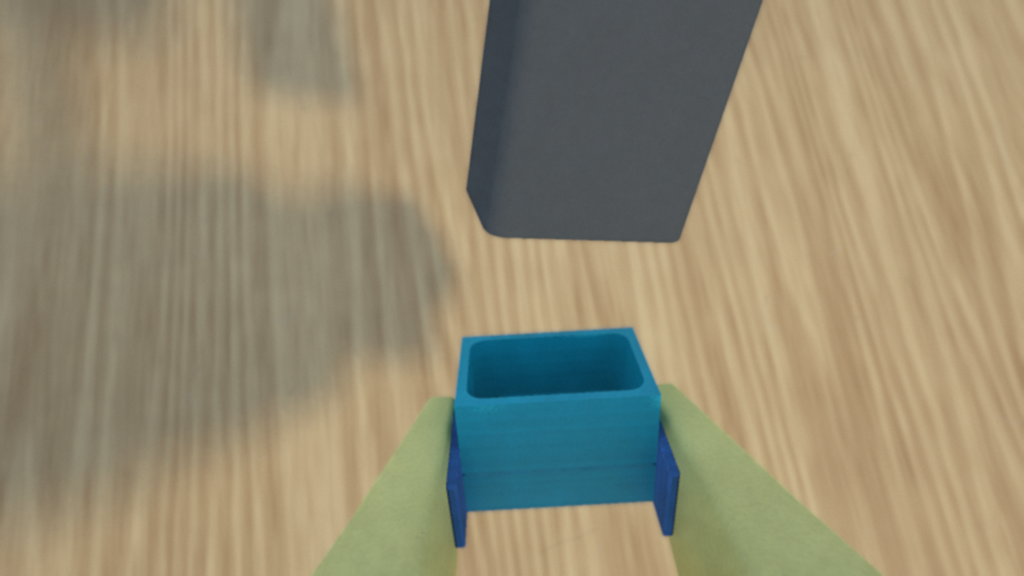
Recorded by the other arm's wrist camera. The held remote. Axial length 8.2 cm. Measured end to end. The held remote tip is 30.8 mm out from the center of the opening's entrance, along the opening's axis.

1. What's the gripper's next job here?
Tilt the held remote's tail end 13 deg left and 4 deg to the far side, pivoting on its tip. Turn it 13 deg clockwise, as seen from its tail end. Shift the held remote 3.6 mm left and 5.6 mm to the far side. Then push it straight in.
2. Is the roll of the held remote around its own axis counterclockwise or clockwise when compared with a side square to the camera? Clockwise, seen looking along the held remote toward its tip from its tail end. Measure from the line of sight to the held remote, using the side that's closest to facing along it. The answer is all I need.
counterclockwise
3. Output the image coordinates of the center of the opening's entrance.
(551, 363)
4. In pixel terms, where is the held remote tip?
(570, 213)
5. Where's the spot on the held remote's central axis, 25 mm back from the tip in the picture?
(611, 36)
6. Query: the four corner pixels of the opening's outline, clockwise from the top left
(470, 341), (625, 331), (648, 389), (465, 399)
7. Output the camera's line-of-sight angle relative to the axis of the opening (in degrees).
56 deg
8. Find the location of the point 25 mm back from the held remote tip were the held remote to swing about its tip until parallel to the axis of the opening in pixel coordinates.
(568, 33)
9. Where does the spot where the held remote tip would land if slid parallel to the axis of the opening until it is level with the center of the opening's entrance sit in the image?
(572, 380)
